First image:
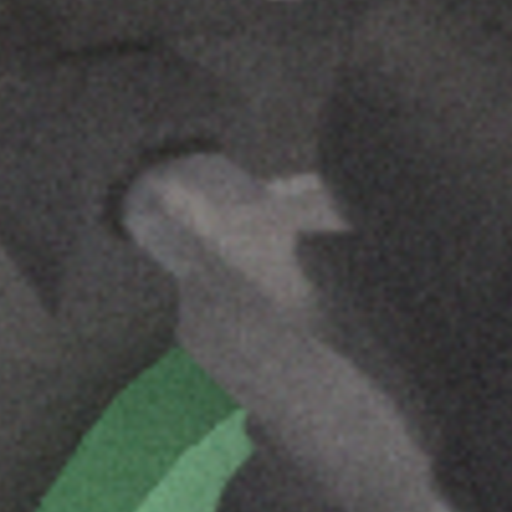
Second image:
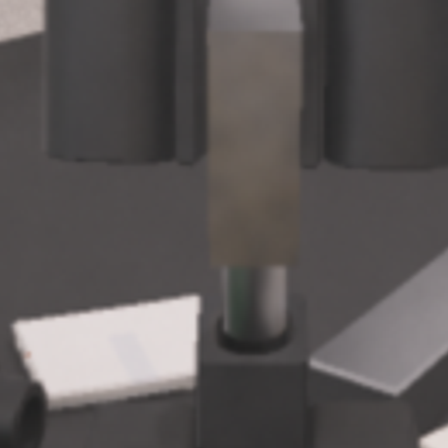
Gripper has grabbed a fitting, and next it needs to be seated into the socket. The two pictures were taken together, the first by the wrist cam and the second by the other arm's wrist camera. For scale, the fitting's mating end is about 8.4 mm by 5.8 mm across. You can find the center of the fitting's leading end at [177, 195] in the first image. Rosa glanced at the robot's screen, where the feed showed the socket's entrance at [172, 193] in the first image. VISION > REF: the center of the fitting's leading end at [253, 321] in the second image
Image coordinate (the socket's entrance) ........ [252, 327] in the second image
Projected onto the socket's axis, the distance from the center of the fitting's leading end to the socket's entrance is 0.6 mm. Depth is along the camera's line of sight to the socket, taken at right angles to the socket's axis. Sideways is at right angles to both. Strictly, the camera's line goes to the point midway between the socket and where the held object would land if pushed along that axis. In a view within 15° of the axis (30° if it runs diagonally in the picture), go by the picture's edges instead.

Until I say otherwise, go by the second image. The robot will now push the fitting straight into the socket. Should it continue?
Yes. It's lined up and straight, so push it straight in.
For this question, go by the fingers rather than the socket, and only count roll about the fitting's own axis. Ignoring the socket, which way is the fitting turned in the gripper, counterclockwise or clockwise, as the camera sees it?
It's turned counterclockwise in the gripper.
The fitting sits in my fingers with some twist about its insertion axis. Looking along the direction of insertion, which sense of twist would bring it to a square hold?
Clockwise
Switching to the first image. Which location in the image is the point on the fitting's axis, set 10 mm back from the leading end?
[268, 270]
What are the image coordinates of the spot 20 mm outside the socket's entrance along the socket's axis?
[366, 355]
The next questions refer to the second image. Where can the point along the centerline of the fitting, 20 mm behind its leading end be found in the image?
[254, 133]
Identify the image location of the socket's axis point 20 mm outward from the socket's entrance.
[252, 139]
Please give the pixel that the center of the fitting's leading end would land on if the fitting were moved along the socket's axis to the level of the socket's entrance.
[253, 327]
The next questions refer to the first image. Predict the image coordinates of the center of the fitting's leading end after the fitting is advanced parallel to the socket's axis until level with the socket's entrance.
[172, 191]
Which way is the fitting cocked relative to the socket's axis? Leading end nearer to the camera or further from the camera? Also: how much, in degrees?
0°
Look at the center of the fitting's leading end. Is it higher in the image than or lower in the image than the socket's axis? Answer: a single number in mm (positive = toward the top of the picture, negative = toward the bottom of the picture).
0
